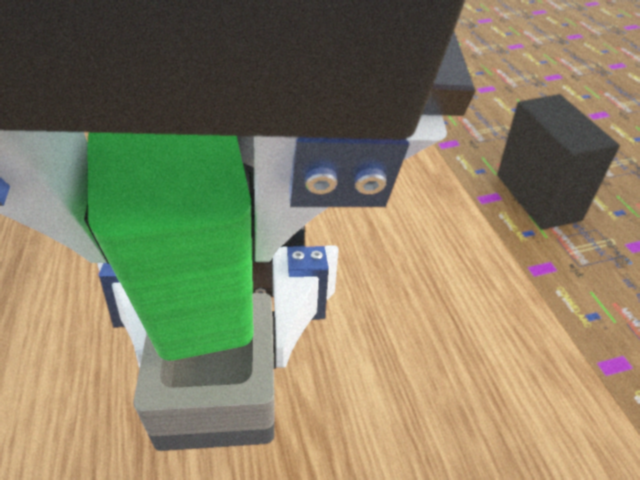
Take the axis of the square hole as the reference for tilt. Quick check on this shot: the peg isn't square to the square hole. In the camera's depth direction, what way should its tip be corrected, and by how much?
Toward the camera, 12°

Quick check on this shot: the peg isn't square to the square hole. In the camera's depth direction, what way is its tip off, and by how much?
Away from the camera, 12°

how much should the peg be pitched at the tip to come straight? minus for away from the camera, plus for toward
+12°

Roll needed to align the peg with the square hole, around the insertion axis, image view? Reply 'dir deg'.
cw 10

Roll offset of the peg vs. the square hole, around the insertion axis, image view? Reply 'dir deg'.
ccw 10

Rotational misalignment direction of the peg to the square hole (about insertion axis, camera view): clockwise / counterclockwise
counterclockwise

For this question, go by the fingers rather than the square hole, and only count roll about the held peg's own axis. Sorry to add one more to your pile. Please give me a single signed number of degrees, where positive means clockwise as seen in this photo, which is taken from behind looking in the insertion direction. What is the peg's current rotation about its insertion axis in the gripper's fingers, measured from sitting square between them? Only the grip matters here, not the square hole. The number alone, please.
-10
